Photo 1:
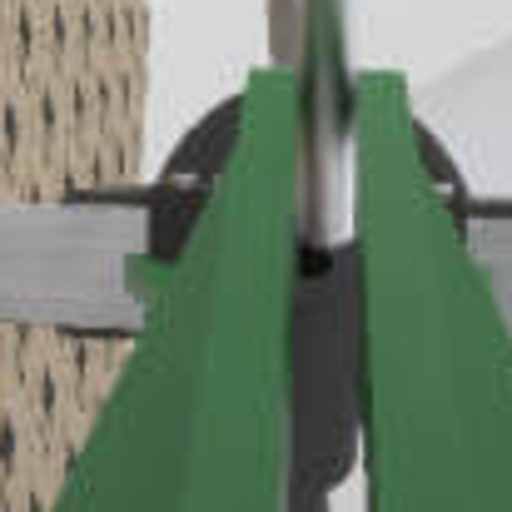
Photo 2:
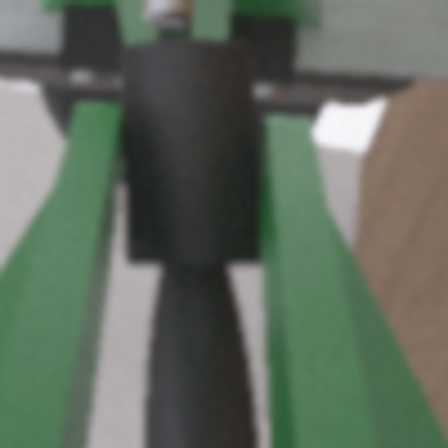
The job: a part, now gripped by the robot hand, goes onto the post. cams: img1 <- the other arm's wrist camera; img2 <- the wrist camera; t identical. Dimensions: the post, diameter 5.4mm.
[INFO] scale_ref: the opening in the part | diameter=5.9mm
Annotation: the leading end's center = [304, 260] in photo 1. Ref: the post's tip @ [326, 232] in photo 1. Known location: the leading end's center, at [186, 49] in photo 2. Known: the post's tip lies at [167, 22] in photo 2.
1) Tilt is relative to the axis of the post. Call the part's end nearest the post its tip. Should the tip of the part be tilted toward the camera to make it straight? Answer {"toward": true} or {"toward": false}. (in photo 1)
{"toward": true}

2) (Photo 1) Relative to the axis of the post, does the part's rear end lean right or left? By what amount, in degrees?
Left, 5°

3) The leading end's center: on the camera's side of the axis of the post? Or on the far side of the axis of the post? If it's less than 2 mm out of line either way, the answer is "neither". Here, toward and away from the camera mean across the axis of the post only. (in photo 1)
neither

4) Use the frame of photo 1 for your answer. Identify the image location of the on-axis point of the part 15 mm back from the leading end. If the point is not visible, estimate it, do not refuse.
[292, 385]

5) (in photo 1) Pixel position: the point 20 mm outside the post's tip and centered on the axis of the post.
[326, 391]

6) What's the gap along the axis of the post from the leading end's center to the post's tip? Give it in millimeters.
3 mm

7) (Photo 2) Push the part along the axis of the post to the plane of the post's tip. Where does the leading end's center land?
[187, 25]

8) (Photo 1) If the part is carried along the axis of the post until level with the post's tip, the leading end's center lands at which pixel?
[304, 238]

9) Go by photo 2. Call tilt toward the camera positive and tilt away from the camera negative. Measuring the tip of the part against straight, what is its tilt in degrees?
+4°

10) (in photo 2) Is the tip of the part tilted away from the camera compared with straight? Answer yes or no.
no
